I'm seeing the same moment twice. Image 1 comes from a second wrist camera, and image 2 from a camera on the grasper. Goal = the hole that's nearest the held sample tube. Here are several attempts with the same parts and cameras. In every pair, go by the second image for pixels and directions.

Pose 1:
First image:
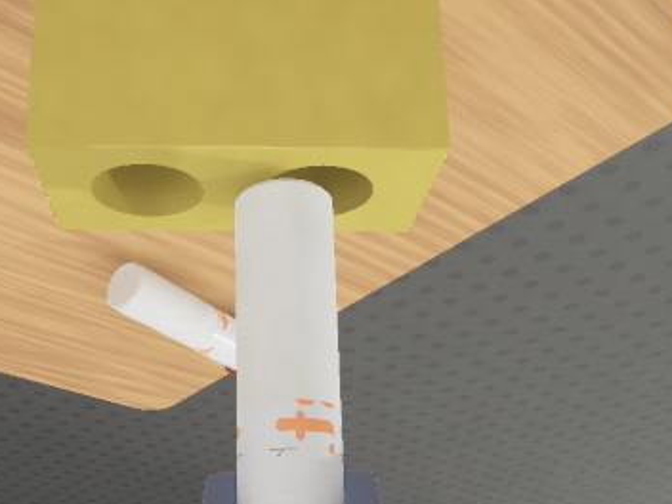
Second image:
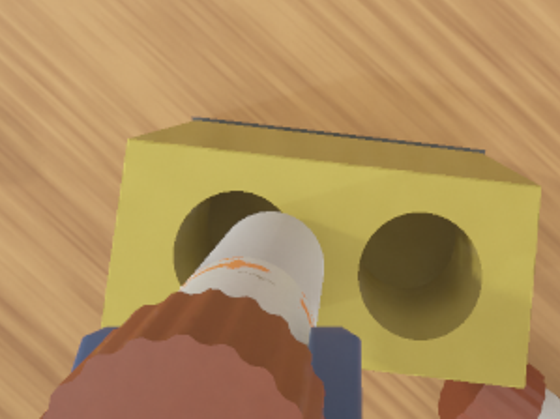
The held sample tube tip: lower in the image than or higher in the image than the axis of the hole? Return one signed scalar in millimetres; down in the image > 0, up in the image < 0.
1

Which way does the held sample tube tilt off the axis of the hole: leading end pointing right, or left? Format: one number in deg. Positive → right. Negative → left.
0

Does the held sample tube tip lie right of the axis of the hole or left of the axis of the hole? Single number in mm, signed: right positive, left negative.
6

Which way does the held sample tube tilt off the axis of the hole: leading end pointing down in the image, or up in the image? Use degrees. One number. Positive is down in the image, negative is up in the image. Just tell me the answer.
1

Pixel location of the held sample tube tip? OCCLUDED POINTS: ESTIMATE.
[270, 265]

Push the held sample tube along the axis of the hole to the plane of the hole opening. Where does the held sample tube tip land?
[271, 263]

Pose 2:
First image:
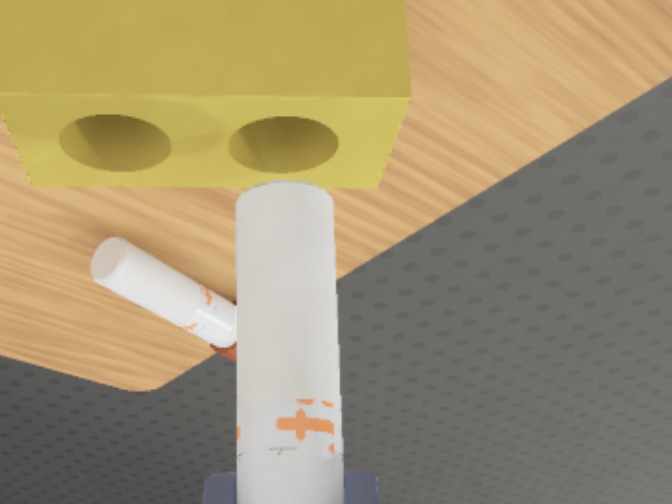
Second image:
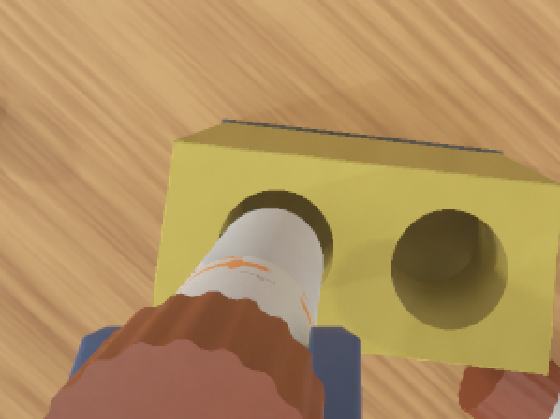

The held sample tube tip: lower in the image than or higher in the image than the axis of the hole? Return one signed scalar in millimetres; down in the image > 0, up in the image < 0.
0

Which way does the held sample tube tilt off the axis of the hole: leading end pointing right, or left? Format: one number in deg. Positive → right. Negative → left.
0

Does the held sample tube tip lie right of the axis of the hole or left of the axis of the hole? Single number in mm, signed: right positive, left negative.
0

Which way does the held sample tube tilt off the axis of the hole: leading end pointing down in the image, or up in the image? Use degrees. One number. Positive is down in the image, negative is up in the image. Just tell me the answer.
0

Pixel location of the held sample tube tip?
[269, 262]

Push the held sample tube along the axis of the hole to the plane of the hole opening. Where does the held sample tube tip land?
[275, 248]

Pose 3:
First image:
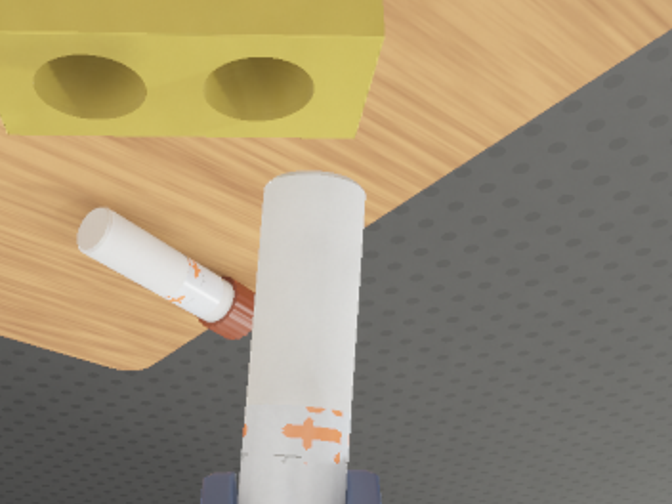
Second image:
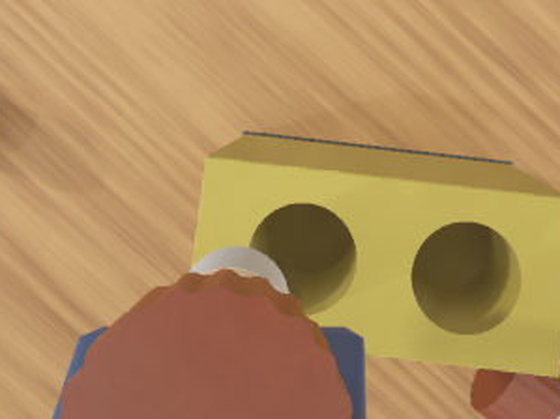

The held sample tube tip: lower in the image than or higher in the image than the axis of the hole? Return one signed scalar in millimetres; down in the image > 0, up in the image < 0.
2

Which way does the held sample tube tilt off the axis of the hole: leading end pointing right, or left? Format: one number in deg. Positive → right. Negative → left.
-6

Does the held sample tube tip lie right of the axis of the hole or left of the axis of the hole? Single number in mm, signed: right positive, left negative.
-10

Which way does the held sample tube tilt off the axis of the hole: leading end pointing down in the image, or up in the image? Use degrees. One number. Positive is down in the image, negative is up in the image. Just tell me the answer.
7

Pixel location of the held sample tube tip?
[234, 302]

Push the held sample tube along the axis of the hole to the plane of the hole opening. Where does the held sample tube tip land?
[249, 272]

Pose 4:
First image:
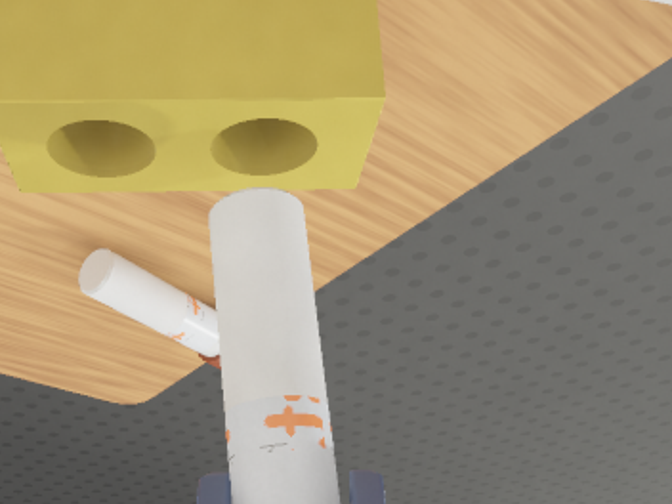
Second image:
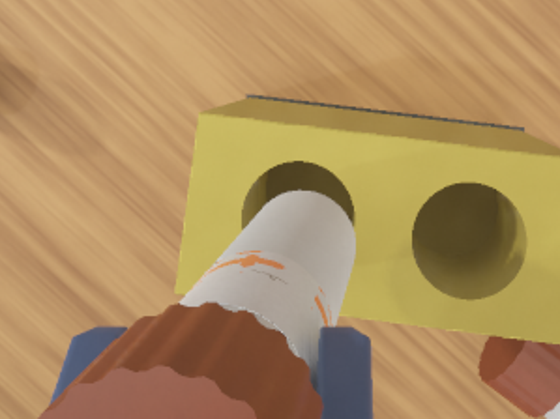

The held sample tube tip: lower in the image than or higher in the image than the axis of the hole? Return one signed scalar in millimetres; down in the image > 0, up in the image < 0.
1

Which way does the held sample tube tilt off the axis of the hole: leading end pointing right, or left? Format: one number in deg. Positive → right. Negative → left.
3

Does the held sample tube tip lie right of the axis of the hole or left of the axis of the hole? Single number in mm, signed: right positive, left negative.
2

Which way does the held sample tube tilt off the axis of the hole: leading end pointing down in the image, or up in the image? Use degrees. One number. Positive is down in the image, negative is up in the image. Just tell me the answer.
-2

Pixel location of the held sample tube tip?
[303, 243]

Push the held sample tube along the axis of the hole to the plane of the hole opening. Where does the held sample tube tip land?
[309, 227]

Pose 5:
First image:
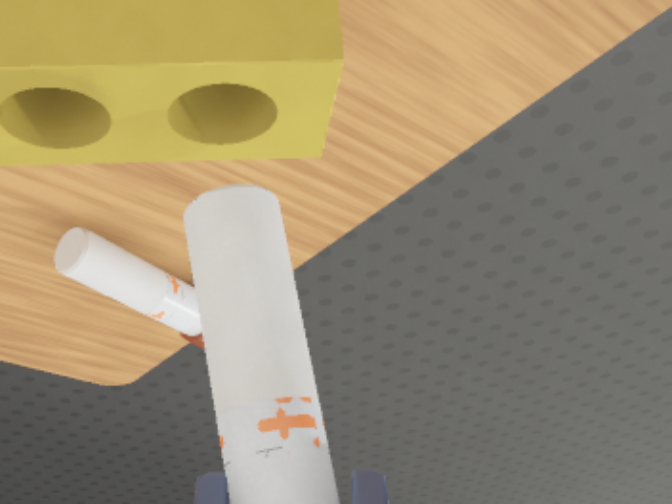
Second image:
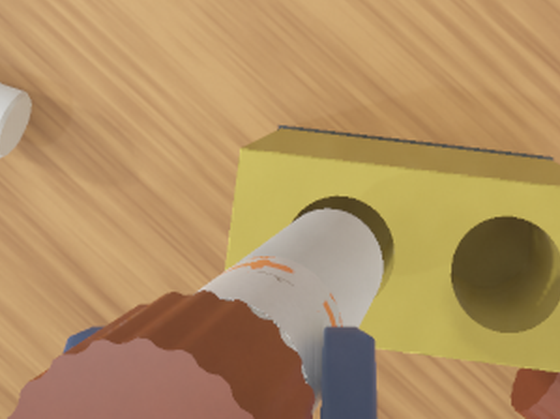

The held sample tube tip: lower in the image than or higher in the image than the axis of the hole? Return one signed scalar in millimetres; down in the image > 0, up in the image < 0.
-2

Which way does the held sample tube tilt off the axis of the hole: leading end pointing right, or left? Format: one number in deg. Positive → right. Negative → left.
7

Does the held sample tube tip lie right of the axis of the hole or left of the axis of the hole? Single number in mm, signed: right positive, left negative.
0

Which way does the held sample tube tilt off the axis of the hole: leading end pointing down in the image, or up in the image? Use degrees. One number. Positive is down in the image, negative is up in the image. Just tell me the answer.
0

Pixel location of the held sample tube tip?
[330, 263]

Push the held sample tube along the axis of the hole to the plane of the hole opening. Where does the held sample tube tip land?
[336, 242]

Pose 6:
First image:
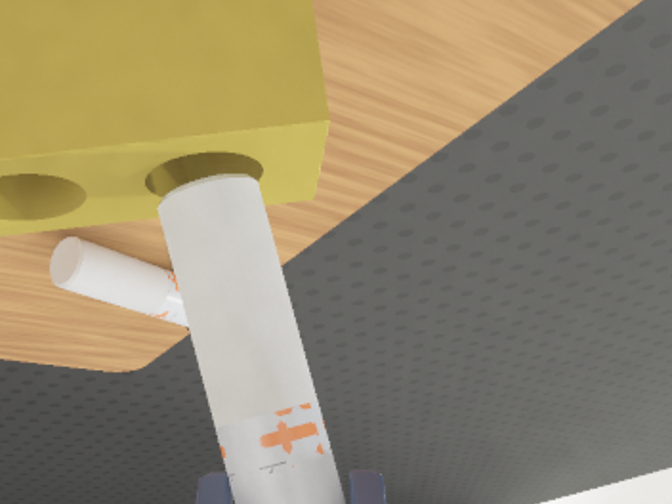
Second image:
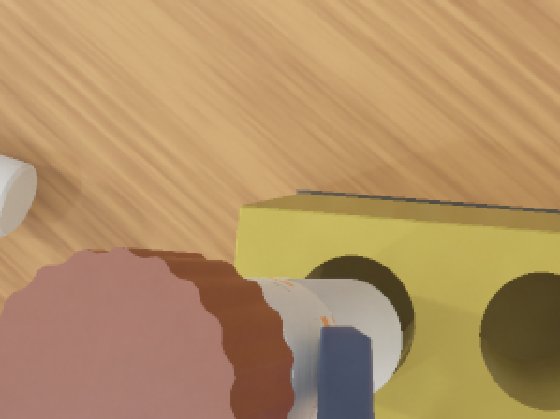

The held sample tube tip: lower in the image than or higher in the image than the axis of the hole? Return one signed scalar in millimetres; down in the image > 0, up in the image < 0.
2

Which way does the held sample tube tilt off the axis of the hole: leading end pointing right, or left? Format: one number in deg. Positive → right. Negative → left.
8

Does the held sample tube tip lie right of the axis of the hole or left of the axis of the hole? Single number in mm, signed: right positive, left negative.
0

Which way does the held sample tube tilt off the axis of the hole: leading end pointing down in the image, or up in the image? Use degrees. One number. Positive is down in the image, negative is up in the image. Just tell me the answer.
7

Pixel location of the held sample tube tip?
[348, 337]

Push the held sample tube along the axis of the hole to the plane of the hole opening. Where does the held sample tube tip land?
[350, 333]
